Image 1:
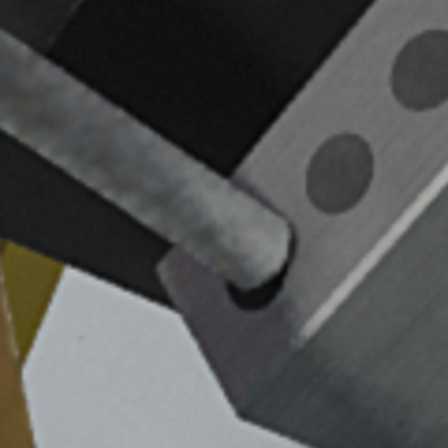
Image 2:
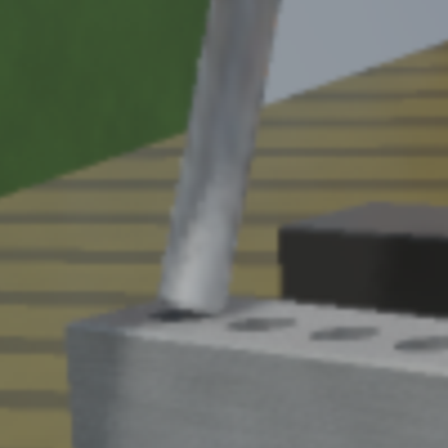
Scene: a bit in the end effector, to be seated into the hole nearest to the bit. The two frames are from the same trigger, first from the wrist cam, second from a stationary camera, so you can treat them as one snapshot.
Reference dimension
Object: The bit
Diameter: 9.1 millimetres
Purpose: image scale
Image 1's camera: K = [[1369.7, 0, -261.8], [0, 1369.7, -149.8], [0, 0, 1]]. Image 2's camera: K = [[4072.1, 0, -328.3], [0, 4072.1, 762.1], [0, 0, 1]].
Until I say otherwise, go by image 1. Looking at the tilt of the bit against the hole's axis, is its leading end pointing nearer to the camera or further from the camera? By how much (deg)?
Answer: Nearer, 14°

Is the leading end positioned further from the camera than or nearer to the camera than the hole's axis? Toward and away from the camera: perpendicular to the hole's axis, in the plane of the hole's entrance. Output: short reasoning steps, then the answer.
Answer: Image 1: leading end at x=267, y=257, hole at x=255, y=270
Image 2: leading end at x=189, y=309, hole at x=183, y=314
Let g be the gap along the axis, d the offset away from image 1's camera, and s the offset downward in image 1
s ≈ -1.9 mm
In image 1 it looks -0.6 mm out along the axis: 0.75 g + 0.66 d = -0.6
In image 2 it looks 0.7 mm out along the axis: 0.98 g + 0.17 d + 0.07 s = 0.7
Solving: g = 1.3 mm, d = -2.3 mm
=> Nearer

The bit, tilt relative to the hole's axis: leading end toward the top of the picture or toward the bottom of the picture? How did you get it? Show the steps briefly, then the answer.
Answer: Leading end at x=267, y=257
30 mm back along its center line: x=48, y=110
If it were straight, that would be at x=56, y=161
The difference has a component of 44.8 px toward the top of the picture
At about 9.17 px/mm, that's 44.8 / 9.17 = 4.9 mm
Its rear end leans asin(4.9 / 30) = 9° that way, so its leading end points toward the bottom of the picture
=> Down
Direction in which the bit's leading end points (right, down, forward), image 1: [0.83, 0.56, 0.02]
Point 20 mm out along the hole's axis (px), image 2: x=174, y=167
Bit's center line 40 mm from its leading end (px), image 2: x=244, y=11
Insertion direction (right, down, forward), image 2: [0.10, 0.96, 0.28]
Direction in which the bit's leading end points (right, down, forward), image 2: [-0.16, 0.98, 0.14]
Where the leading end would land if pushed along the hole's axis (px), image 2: x=190, y=318
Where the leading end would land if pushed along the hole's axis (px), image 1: x=275, y=261
